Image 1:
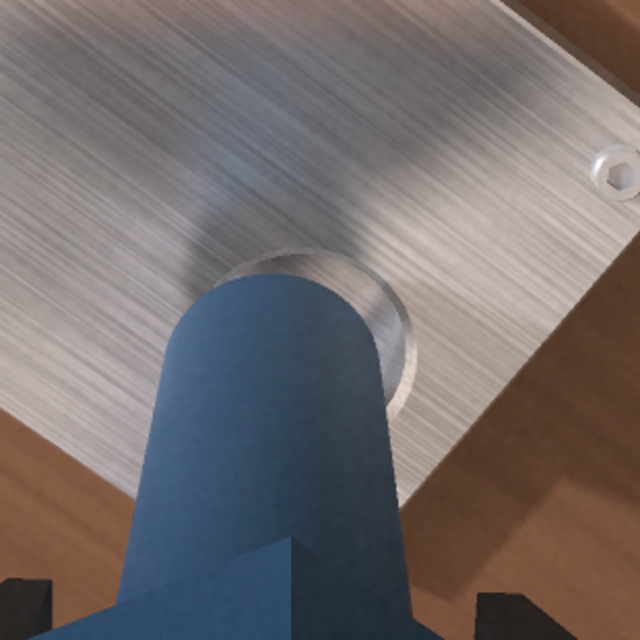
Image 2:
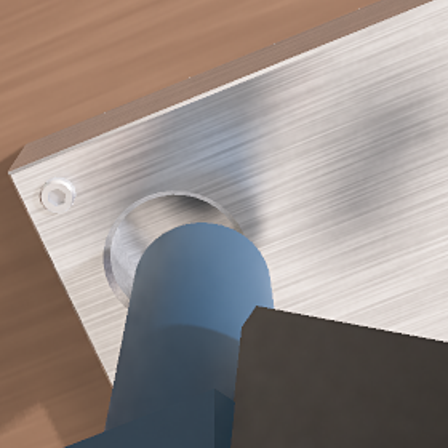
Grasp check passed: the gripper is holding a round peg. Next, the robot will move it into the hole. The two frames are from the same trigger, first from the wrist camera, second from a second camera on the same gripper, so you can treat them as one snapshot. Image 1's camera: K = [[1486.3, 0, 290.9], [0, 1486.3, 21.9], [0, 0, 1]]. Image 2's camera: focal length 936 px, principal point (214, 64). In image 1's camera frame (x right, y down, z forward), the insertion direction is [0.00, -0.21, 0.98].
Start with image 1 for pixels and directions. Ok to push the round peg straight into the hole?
No. Move the round peg 2.6 mm right and 3.0 mm away from the camera. Then slide it straight in.
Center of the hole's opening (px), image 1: (301, 356)
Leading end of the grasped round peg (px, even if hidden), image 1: (272, 365)
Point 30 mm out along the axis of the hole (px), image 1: (303, 540)
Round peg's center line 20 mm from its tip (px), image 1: (268, 488)
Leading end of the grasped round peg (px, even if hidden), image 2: (202, 280)
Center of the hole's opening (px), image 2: (176, 259)
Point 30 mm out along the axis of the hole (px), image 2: (164, 372)
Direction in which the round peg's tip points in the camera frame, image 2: [0.00, -0.21, 0.98]
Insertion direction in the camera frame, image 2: [0.00, -0.21, 0.98]
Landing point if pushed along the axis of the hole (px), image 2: (203, 255)
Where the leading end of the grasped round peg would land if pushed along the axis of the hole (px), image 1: (273, 325)
